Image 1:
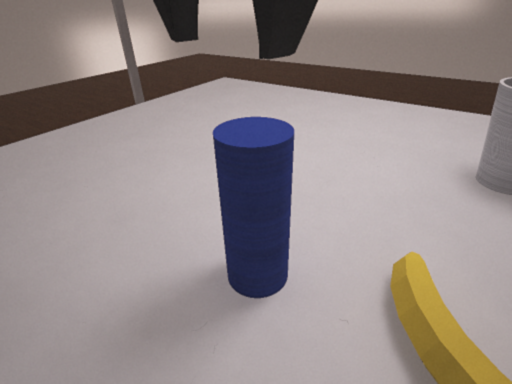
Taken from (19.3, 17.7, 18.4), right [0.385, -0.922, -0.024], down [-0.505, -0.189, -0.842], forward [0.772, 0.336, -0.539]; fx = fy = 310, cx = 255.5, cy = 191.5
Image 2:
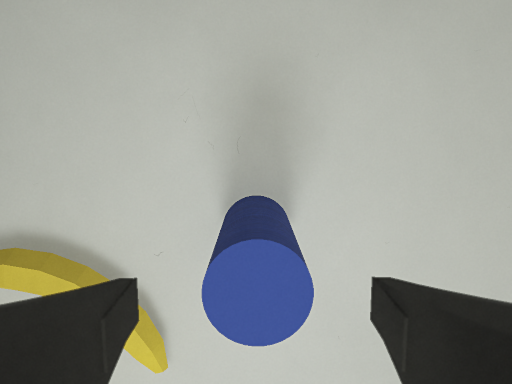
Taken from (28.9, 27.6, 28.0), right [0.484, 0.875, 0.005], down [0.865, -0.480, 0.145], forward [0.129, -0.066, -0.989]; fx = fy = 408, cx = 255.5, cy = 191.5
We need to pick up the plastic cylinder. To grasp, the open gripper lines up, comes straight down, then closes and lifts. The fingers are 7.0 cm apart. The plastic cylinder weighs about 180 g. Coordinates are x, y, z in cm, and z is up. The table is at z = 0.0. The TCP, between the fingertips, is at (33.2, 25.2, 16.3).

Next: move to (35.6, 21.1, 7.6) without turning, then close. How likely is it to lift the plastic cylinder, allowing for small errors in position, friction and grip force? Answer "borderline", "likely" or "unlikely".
unlikely

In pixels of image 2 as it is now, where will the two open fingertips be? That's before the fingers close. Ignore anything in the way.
(140, 306) and (273, 305)

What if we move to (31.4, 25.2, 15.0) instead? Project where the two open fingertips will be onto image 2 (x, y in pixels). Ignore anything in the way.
(121, 236) and (334, 235)

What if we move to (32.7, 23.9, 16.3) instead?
(90, 305) and (322, 304)
